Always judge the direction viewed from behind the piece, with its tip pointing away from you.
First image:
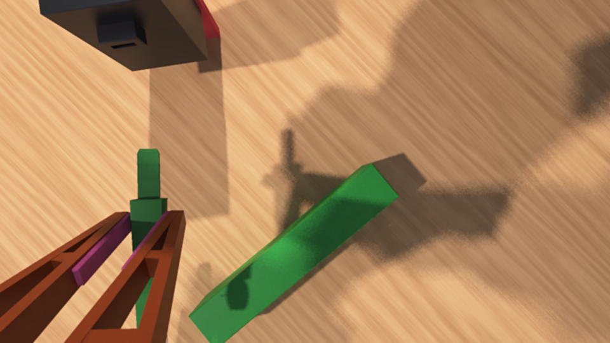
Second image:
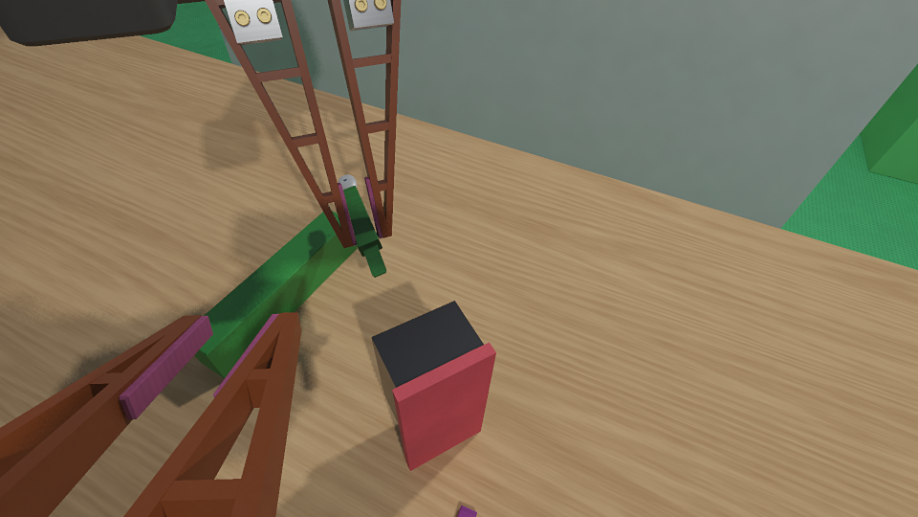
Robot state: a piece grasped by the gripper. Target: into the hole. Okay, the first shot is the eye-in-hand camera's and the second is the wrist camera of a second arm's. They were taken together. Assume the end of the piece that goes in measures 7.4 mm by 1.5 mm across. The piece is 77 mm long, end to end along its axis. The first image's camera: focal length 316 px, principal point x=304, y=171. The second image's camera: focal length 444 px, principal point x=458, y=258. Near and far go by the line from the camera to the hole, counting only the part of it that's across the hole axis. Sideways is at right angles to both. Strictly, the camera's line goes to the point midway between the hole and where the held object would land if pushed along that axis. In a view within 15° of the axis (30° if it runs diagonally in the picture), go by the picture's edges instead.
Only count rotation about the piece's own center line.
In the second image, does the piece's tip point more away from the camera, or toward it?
toward
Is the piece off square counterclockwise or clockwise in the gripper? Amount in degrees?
clockwise, 11.6°
